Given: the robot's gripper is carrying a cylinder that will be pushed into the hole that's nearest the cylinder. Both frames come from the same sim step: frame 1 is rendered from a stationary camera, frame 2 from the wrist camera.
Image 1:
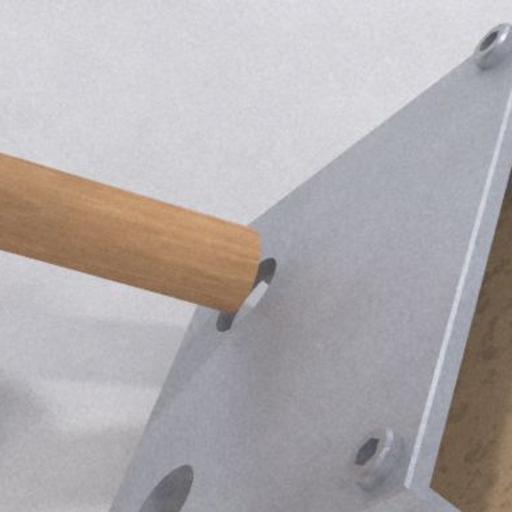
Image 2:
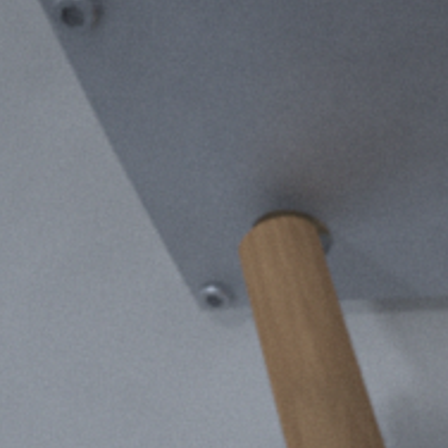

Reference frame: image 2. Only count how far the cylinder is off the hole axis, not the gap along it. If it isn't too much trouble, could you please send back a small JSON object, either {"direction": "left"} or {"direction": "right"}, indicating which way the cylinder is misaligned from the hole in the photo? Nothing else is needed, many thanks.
{"direction": "left"}
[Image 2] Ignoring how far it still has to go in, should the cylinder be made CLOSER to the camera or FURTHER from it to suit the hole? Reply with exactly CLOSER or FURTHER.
FURTHER
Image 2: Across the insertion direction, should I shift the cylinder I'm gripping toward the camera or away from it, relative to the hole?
I should shift it away from the camera.
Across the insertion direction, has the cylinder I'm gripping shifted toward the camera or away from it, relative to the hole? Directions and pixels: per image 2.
It has shifted toward the camera.
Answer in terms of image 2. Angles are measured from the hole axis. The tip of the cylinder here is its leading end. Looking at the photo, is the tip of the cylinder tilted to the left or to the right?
To the left.
